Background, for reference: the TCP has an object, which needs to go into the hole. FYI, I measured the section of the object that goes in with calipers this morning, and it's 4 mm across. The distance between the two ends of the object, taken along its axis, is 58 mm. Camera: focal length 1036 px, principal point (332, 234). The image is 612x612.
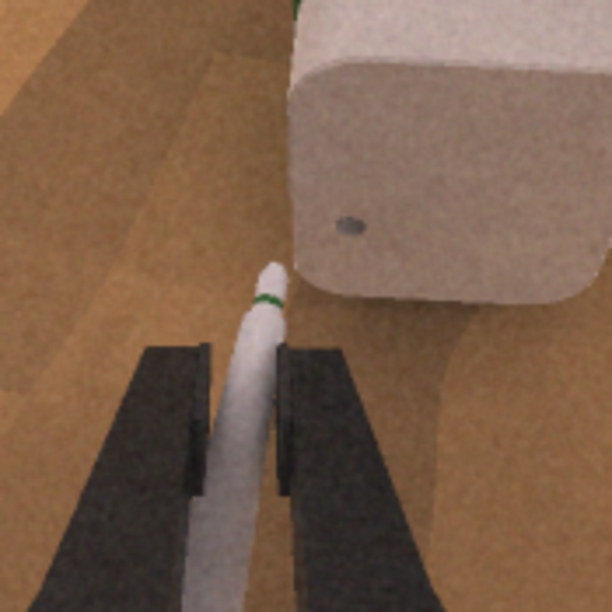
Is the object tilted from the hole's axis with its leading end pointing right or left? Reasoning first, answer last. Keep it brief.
Leading end at (276, 267)
30 mm back along its center line: (232, 470)
If it were straight, that would be at (255, 473)
The difference has a component of 23.4 px left
At about 8.33 px/mm, that's 23.4 / 8.33 = 2.8 mm
Its rear end leans asin(2.8 / 30) = 5° that way, so its leading end points right
Answer: right
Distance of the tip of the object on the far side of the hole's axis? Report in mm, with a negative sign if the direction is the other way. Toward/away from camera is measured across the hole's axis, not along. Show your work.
Leading end at (276, 267), hole at (350, 227)
Gap along the axis ≈ 8.1 mm
Pushed straight in, it lands at (280, 220)
Its miss has a component of 1.4 px towards the camera
Scale that way ≈ 4.22 px/mm
Offset = 1.4 / 4.22 = 0.3 mm
Answer: -0.3
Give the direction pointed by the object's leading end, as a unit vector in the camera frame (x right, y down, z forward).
[0.14, -0.80, 0.59]
